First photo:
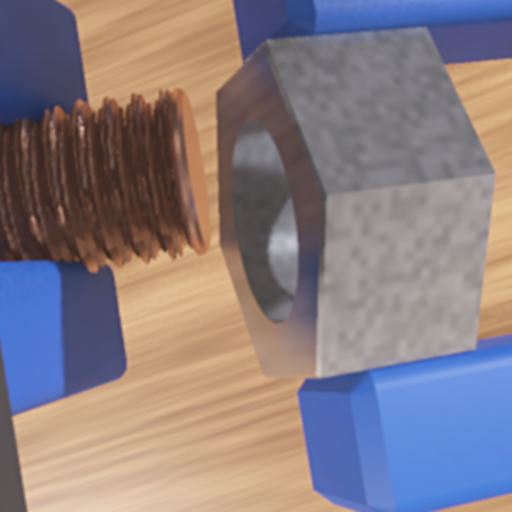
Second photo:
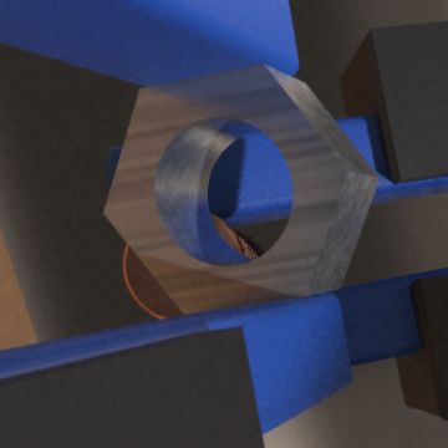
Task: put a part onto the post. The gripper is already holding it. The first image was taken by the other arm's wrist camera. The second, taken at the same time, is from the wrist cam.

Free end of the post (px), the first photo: (197, 171)
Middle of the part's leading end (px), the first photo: (262, 224)
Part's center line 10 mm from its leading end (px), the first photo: (374, 208)
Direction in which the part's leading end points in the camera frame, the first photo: [-0.93, 0.18, -0.31]
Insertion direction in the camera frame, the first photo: [-0.99, 0.13, 0.03]
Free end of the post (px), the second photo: (183, 266)
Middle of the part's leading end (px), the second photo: (268, 197)
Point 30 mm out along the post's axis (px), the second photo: (142, 253)
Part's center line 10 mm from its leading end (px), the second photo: (236, 193)
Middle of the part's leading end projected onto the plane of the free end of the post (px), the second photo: (270, 202)
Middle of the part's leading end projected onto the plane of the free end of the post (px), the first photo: (191, 233)
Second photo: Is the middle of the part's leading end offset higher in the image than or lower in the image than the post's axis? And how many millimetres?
Higher, 8.6 mm
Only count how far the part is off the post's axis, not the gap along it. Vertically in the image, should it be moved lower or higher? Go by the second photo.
Lower
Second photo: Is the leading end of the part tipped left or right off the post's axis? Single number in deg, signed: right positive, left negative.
19
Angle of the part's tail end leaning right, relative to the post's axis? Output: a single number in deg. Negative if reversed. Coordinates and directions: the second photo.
-19
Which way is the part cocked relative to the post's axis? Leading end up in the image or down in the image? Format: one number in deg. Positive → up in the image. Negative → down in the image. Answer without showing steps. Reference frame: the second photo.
5
